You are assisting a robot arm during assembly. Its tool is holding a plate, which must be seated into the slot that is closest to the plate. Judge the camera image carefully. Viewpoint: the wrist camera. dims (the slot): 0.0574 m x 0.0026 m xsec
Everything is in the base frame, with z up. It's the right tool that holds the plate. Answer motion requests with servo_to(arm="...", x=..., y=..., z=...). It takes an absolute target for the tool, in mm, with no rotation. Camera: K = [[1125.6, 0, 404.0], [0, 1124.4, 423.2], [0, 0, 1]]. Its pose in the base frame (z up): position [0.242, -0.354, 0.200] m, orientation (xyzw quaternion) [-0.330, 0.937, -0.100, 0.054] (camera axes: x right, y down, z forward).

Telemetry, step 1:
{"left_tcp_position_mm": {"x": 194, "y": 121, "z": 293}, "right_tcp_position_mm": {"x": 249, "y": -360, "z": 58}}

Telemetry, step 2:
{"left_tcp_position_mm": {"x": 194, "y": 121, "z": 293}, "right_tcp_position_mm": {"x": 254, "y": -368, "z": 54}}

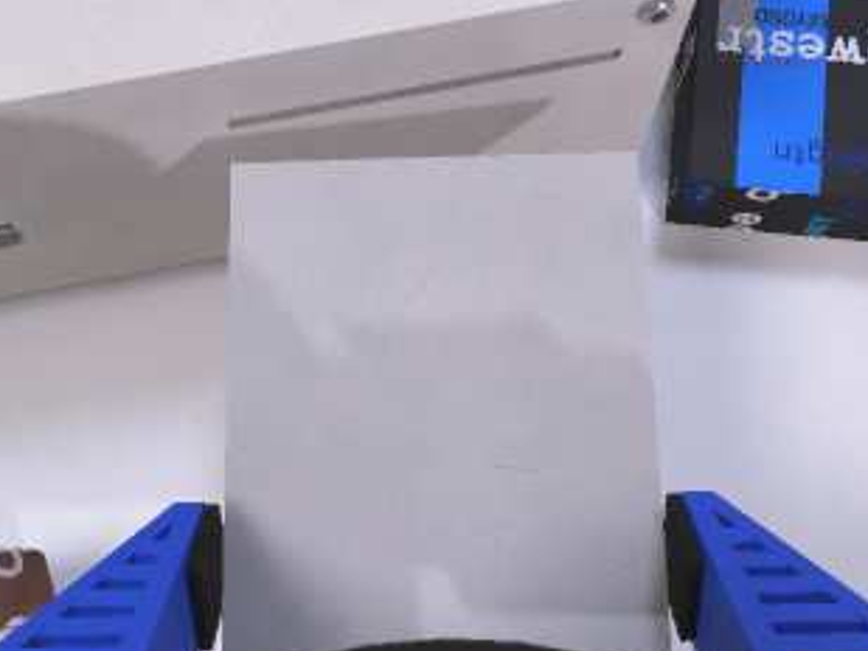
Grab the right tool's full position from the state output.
{"x": 254, "y": -368, "z": 54}
